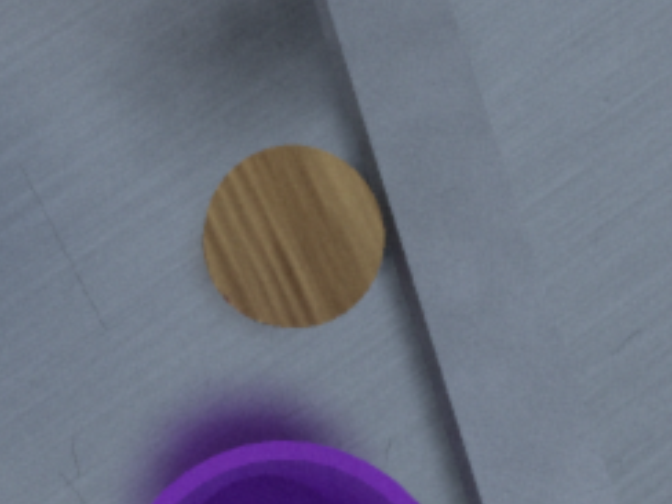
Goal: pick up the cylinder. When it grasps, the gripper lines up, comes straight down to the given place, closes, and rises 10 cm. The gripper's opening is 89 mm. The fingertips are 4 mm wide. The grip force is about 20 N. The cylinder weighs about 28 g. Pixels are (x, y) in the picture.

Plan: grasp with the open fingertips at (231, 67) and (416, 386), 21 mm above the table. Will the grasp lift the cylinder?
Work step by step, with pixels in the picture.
Way in: clear.
The fingers overlap it by 12 mm from their tips.
Width at the pads: 40 mm
Once gripped, the pads press on it about 10° from head-on.
Weight: about 28 g
Center of mass: (288, 238), 8 mm horizontally from the middle of where it's gripped
The pads can hold that.
Answer: Yes
